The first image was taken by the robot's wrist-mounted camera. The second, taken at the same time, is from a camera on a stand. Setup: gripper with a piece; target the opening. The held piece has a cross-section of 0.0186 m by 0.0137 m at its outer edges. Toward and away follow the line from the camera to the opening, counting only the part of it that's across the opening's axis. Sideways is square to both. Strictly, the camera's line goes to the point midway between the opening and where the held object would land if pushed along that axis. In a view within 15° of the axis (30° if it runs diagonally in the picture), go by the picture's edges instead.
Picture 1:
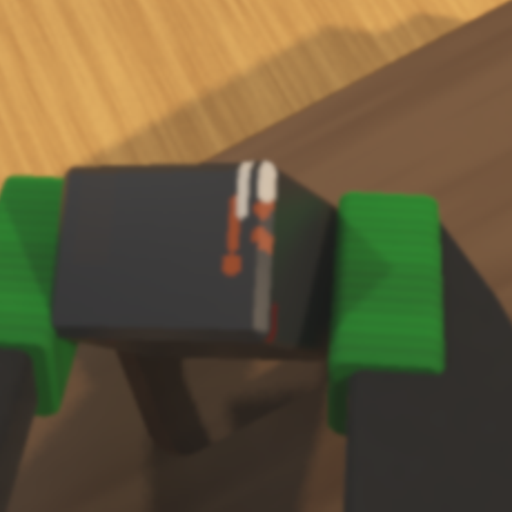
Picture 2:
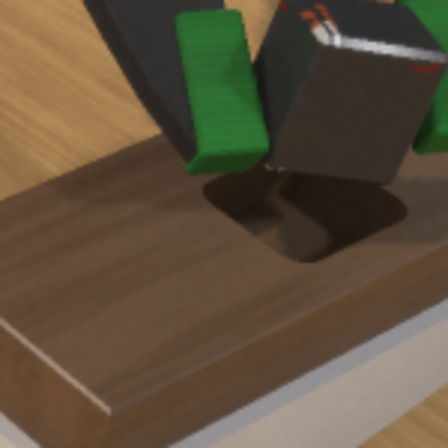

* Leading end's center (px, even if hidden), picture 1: (243, 281)
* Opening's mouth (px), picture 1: (235, 314)
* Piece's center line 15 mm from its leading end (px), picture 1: (181, 257)
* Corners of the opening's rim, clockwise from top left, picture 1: (88, 284), (302, 171), (390, 347), (163, 470)
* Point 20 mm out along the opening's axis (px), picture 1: (189, 276)
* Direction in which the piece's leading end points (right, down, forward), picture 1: [0.31, 0.38, 0.87]
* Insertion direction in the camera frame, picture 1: [0.16, 0.44, 0.88]
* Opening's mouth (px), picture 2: (305, 200)
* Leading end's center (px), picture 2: (309, 151)
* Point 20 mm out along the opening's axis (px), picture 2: (344, 77)
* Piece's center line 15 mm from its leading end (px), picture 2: (353, 54)
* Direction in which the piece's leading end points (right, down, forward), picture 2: [-0.26, 0.84, 0.48]
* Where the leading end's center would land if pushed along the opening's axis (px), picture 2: (291, 207)
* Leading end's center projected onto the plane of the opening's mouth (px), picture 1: (261, 299)
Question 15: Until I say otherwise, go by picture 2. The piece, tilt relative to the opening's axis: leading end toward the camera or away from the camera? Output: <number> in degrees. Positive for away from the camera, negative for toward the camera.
-7
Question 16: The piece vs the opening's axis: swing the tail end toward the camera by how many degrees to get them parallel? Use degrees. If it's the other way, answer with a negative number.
7
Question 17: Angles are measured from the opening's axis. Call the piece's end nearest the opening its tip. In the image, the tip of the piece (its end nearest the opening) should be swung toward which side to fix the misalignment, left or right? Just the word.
right
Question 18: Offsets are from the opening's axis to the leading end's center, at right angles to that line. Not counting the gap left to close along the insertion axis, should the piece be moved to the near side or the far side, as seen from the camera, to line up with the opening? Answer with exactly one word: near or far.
far
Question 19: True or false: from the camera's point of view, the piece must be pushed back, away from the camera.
True
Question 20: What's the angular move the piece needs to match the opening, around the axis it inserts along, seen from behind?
29 degrees counterclockwise
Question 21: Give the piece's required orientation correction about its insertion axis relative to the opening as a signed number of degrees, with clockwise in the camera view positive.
-29°
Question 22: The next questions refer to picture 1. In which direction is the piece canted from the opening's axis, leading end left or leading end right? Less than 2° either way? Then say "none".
Right
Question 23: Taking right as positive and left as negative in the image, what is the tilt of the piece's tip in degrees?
9°
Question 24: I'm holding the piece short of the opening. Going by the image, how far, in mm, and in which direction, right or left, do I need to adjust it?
2.6 mm, left
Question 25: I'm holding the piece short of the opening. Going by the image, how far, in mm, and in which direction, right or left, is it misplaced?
2.6 mm, right
